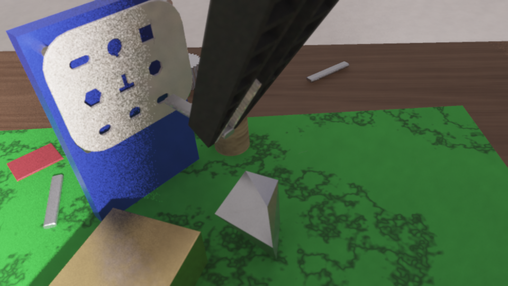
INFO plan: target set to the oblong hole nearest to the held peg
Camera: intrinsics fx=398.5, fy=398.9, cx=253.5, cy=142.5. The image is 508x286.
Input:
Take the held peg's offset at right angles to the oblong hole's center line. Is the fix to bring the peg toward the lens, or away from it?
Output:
Away from the lens, 2 mm.

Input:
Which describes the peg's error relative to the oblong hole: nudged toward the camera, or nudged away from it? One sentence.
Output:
It's nudged toward the camera.

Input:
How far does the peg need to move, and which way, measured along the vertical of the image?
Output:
2 mm toward the bottom

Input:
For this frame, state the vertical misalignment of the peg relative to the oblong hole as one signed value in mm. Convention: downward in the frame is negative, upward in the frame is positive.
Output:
+2 mm

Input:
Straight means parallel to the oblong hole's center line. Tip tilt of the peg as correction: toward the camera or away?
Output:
As correction, the tip should be tilted 4° away from the camera.

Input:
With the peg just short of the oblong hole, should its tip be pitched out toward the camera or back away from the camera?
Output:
Back away from the camera

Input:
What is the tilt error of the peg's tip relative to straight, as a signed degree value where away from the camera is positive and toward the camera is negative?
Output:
-4°
